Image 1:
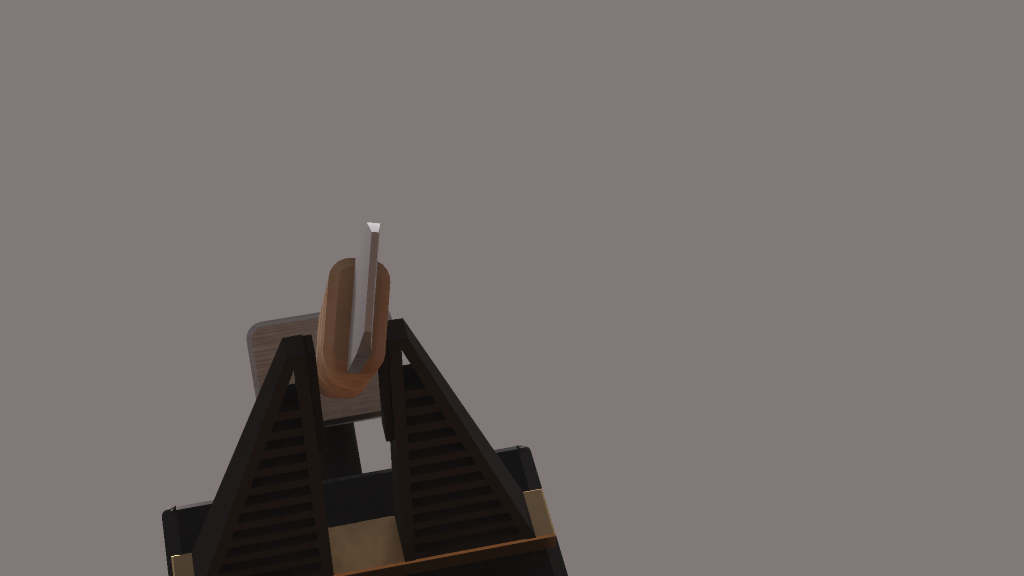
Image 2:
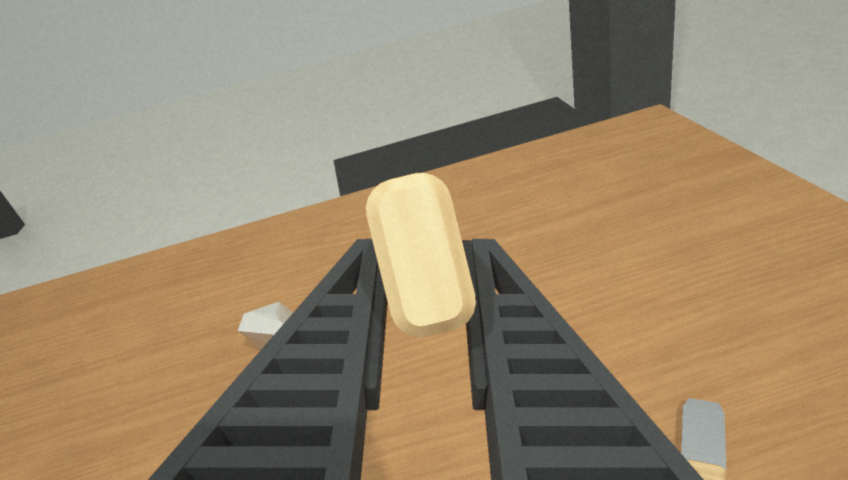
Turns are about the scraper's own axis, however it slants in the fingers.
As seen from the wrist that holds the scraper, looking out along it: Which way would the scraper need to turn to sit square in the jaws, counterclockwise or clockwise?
clockwise

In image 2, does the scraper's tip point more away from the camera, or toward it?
away

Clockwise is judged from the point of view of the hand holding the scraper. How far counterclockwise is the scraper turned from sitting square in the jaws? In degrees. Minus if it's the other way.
14

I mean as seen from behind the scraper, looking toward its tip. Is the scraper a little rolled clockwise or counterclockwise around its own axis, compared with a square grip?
counterclockwise
